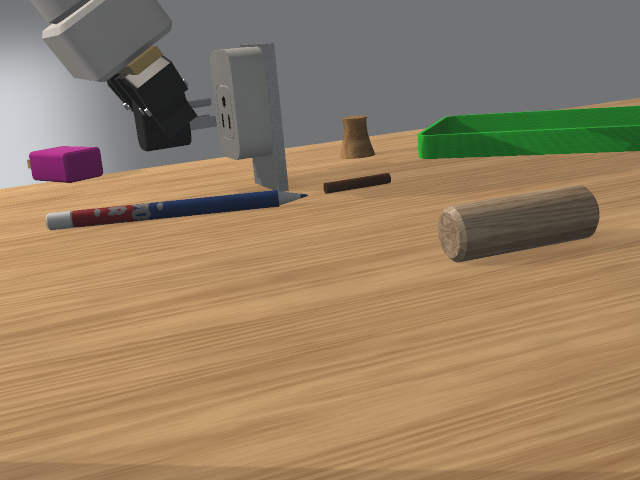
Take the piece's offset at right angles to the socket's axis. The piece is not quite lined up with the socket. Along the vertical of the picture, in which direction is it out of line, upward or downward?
Upward
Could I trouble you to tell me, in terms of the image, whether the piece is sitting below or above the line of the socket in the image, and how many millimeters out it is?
Above, 1.4 mm
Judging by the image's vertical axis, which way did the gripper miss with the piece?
Up
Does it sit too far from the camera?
Yes.
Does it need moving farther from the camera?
No.
